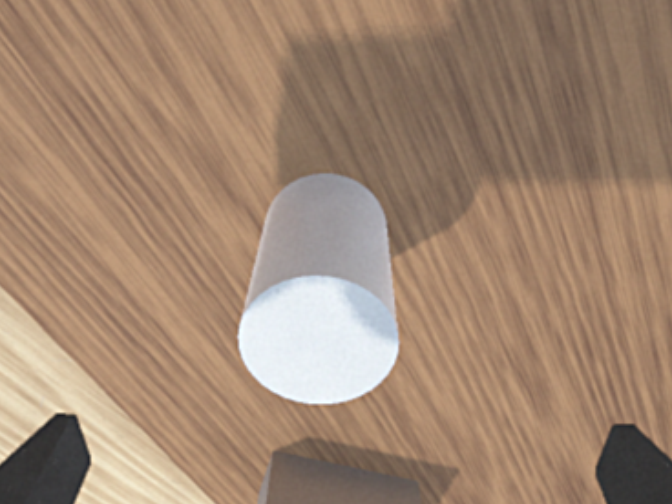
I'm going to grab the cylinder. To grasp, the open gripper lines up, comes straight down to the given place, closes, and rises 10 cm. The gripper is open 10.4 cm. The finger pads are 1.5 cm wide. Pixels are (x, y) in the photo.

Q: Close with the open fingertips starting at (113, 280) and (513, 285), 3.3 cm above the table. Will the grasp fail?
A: No.
